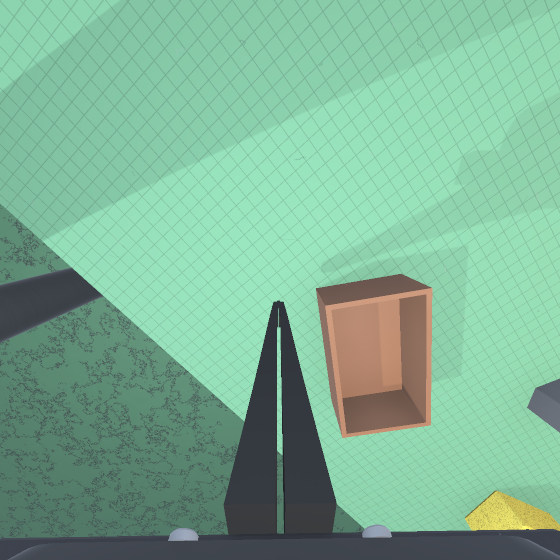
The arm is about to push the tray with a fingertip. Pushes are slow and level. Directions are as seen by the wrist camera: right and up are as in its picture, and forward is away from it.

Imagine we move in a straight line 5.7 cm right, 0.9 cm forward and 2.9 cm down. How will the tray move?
It slides, and turns clockwise by about 10° (seen from above).

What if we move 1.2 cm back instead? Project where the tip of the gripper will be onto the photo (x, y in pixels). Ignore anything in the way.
(278, 307)

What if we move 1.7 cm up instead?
(278, 282)

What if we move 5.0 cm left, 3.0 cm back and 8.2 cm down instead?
(194, 449)
